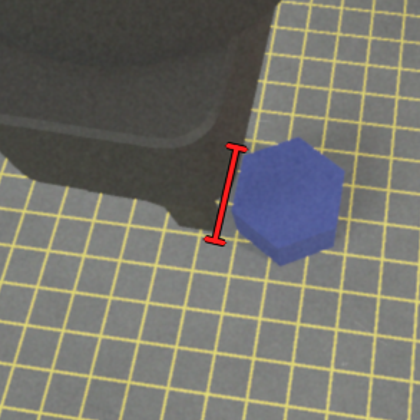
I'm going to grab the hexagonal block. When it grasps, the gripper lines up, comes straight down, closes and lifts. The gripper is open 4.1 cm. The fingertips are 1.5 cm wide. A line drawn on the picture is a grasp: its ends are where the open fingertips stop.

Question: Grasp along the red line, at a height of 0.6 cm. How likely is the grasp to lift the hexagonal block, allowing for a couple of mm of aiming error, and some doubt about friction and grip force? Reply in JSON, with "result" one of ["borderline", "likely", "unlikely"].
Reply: {"result": "unlikely"}
